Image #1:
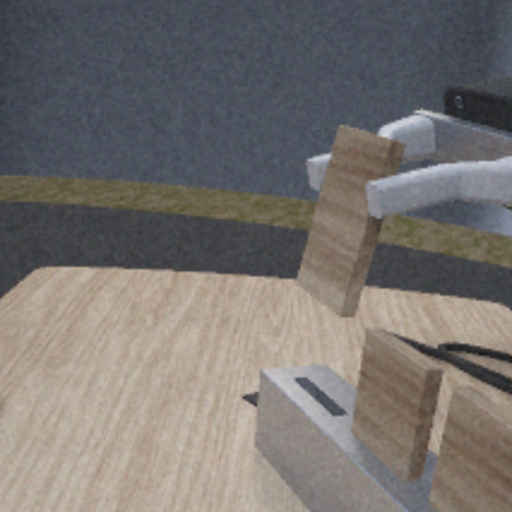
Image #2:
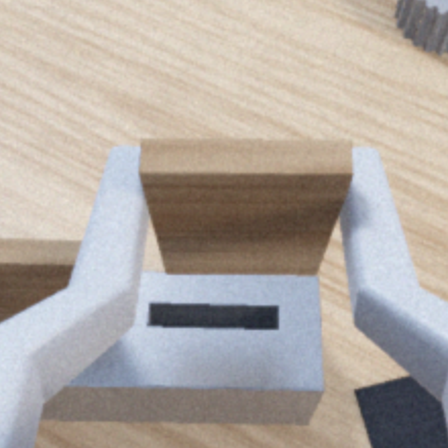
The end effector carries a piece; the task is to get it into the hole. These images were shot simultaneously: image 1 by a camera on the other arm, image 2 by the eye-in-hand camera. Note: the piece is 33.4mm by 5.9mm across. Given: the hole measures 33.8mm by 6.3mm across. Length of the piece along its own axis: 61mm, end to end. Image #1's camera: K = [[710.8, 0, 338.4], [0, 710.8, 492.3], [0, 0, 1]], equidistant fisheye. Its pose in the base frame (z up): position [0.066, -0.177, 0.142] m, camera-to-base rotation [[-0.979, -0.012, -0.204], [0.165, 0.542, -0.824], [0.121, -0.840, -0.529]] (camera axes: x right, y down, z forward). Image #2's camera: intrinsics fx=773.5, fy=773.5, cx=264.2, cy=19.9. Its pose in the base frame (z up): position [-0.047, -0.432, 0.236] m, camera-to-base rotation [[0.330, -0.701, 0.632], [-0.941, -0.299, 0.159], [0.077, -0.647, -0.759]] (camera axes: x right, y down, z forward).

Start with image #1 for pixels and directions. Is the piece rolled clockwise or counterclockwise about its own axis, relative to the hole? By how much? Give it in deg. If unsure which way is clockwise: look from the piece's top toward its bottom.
1 degree counterclockwise

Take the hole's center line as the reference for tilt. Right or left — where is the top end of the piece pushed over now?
It is pushed over to the right.

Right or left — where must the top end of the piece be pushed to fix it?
It must be pushed to the left.

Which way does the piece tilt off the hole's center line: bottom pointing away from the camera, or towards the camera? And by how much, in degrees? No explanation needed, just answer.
2 degrees towards

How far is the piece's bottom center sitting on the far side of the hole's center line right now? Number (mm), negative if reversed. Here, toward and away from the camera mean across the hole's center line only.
4.7
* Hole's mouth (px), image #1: [319, 395]
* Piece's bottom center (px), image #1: [323, 300]
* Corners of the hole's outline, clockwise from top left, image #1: [291, 378], [306, 376], [349, 414], [333, 416]
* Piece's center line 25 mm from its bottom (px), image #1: [342, 233]
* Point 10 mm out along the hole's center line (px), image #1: [322, 370]
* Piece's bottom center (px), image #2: [241, 261]
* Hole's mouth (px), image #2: [213, 316]
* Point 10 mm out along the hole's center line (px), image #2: [214, 301]
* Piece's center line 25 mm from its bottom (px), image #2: [243, 227]
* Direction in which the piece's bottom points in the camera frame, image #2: [-0.04, 0.53, 0.84]
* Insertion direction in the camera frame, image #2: [-0.08, 0.65, 0.76]
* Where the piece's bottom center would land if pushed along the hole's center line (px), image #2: [234, 317]
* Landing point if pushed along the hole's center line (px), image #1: [313, 389]
